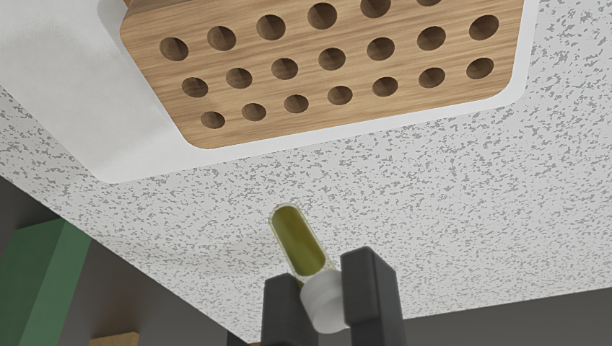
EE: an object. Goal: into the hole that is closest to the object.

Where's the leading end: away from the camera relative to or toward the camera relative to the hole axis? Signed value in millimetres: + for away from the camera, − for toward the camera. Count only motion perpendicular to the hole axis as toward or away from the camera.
0.8
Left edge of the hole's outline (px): [271, 68]
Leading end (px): [283, 215]
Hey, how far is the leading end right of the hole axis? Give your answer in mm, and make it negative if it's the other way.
0.0
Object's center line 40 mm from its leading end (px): [330, 300]
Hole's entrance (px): [284, 69]
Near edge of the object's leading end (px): [282, 203]
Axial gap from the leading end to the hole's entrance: 79.5 mm
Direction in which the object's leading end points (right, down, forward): [-0.36, -0.51, 0.78]
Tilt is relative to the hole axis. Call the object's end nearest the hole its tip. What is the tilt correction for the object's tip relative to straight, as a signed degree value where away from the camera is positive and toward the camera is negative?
-18°
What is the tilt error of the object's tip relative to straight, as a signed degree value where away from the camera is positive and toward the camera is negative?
+18°
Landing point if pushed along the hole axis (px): [284, 70]
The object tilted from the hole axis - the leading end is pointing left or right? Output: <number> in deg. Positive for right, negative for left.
-19
